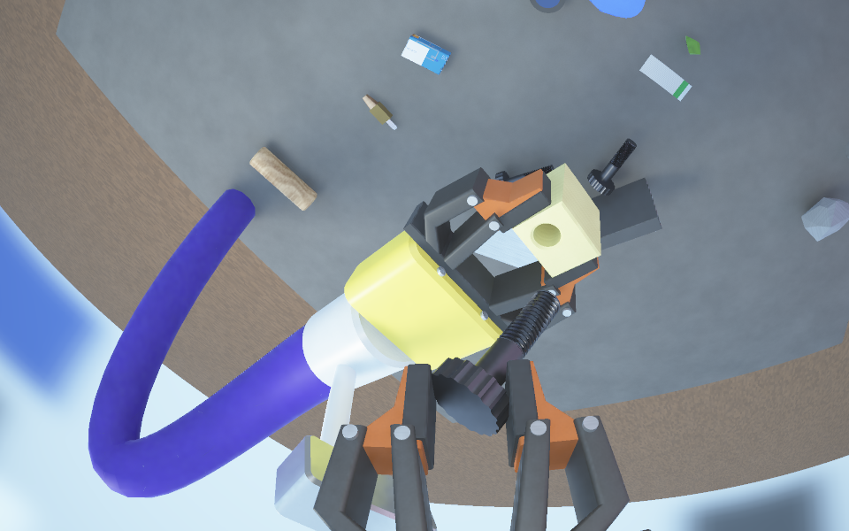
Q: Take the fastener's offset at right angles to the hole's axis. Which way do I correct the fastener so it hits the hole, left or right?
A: left
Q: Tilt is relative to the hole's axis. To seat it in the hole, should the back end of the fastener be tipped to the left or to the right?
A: right
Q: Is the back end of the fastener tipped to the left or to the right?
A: left
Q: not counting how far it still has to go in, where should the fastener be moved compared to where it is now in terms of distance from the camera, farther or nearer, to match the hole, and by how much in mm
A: nearer, 9.1 mm
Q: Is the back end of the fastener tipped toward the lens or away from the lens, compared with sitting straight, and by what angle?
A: Away from the lens, 2°
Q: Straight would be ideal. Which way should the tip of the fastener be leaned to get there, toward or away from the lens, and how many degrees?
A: Away from the lens, 2°
